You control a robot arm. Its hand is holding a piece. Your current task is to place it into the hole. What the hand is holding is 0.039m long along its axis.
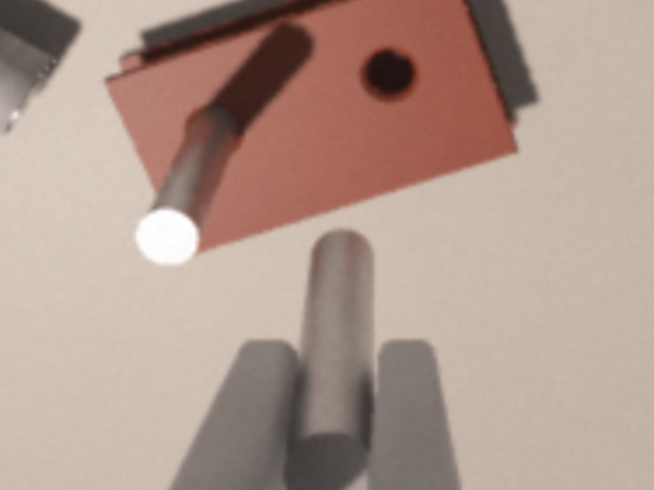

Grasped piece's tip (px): (341, 258)
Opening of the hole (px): (389, 74)
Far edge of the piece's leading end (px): (338, 288)
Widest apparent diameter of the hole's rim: 51 px
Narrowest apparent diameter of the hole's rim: 47 px
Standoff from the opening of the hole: 42.6 mm
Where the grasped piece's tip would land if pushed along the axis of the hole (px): (364, 107)
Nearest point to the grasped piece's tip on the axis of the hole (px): (374, 217)

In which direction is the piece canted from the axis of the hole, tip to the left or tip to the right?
Left

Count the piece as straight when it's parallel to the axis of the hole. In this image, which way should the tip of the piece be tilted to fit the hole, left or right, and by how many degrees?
Right, 3 degrees

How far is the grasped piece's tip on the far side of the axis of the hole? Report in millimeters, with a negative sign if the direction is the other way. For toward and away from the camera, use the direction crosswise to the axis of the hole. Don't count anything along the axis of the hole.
6.2

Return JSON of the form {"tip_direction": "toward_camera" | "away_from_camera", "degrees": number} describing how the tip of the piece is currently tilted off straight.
{"tip_direction": "away_from_camera", "degrees": 7}
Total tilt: 7°
